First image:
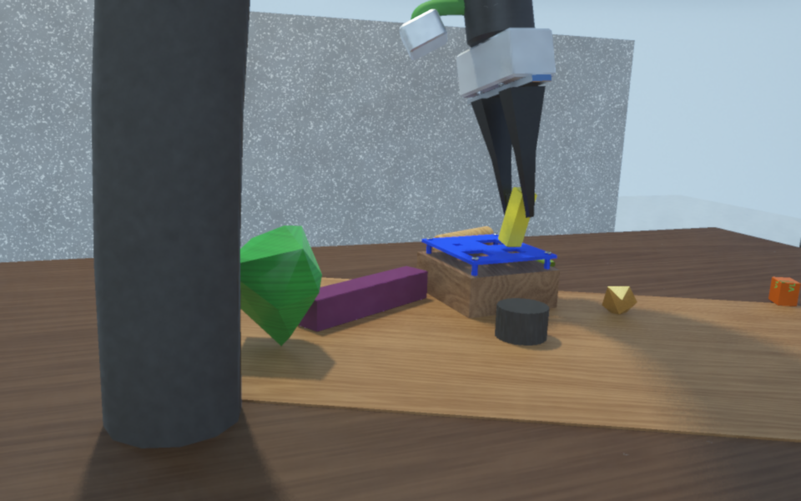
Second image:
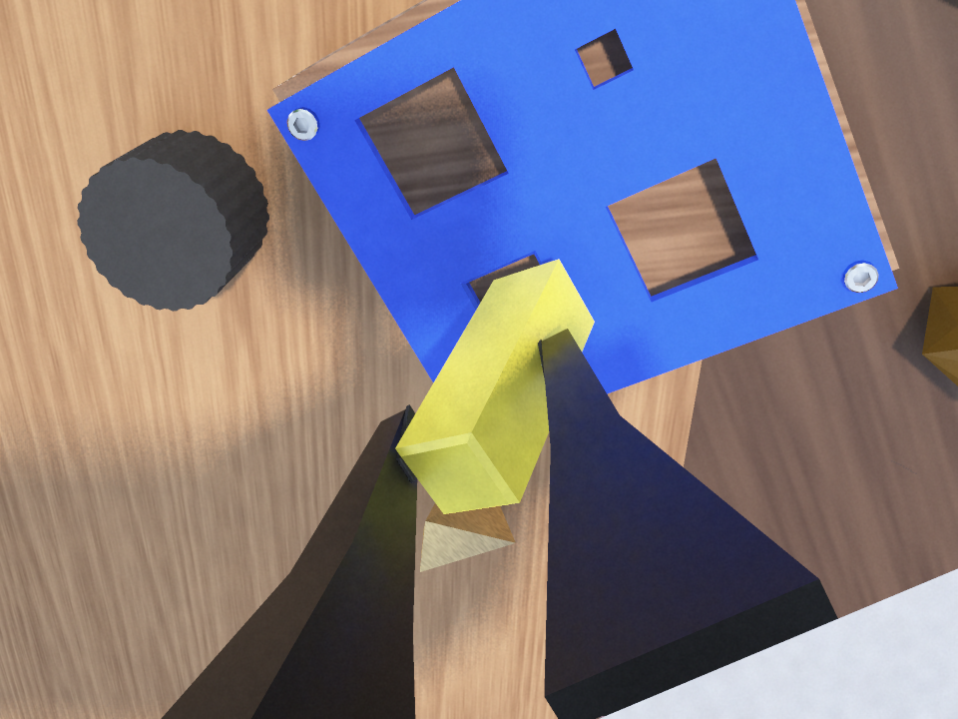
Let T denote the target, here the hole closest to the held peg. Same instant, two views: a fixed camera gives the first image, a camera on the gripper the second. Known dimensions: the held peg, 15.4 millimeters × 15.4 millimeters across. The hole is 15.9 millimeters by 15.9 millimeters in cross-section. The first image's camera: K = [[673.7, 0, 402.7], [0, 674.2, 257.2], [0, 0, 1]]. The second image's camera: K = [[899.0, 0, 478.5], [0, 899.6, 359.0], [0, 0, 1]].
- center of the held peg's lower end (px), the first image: [509, 243]
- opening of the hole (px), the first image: [513, 250]
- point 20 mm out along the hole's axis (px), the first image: [515, 228]
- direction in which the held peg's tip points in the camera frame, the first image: [-0.21, 0.89, 0.41]
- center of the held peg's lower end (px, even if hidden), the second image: [545, 297]
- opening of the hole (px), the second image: [516, 302]
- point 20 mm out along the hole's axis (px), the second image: [504, 347]
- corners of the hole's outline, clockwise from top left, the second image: [465, 284], [533, 255], [567, 320], [500, 347]
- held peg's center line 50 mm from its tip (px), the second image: [457, 473]
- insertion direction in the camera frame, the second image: [0.15, -0.48, 0.86]
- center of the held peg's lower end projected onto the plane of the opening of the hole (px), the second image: [547, 288]
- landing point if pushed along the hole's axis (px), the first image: [508, 248]
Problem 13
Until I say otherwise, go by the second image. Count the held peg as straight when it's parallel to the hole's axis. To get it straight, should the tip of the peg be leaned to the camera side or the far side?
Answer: Lean it 13° to the far side.
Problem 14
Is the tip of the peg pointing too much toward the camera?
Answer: Yes
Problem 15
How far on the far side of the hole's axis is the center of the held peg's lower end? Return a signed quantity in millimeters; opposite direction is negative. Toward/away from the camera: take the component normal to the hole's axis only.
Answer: -5
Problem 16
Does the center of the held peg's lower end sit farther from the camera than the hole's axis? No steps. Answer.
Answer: no
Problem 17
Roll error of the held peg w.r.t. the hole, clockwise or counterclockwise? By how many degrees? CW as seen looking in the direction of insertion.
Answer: counterclockwise, 1°
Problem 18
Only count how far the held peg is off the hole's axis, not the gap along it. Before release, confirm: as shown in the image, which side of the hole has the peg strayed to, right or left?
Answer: Right
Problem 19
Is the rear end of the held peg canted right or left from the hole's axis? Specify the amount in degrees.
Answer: left, 8°
